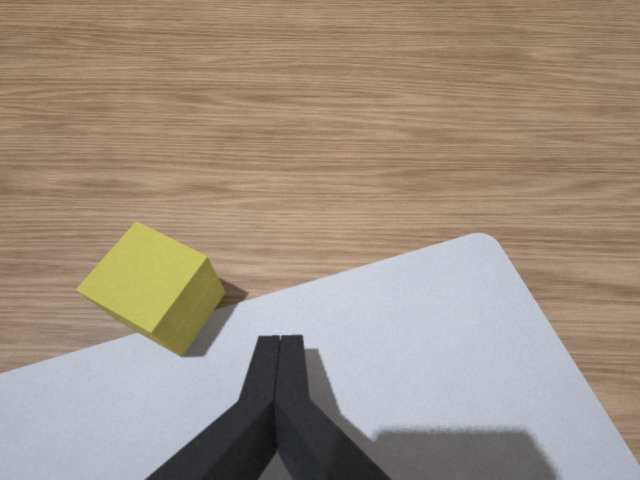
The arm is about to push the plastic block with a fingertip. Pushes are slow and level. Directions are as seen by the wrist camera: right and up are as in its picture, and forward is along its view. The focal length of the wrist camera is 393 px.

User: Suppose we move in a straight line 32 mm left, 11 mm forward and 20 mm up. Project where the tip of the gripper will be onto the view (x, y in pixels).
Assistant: [199, 295]

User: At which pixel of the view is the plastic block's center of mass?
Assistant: [159, 291]

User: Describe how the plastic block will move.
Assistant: It slides, and turns counterclockwise by about 25° (seen from above).

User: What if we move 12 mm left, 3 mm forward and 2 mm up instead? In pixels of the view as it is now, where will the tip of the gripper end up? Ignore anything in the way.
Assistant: [248, 351]

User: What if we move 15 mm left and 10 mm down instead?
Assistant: [238, 388]

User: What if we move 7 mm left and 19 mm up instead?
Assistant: [262, 302]

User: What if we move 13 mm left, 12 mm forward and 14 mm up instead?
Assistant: [248, 312]

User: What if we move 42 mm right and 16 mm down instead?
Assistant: [406, 406]
